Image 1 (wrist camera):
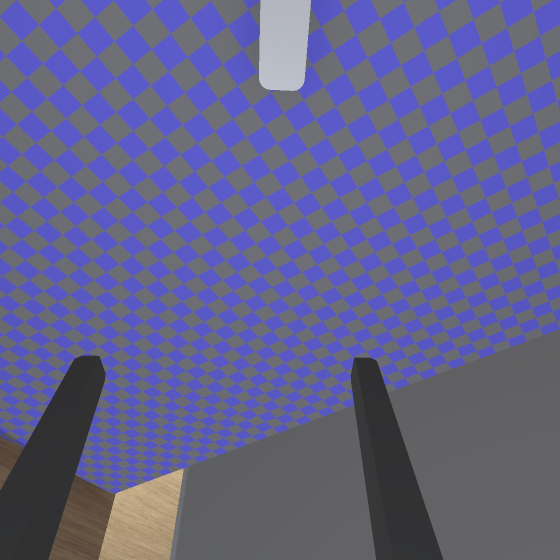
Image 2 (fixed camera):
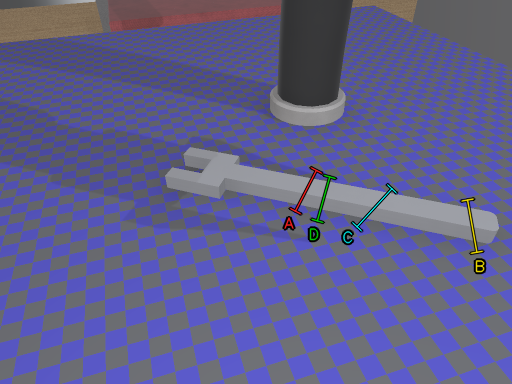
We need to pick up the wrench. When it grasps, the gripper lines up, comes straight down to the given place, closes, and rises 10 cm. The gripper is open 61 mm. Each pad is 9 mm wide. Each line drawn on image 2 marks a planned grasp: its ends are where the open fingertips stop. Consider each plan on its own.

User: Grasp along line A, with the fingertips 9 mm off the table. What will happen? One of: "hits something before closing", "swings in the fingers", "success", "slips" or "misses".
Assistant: success

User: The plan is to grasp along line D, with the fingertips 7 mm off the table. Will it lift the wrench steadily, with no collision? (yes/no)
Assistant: yes
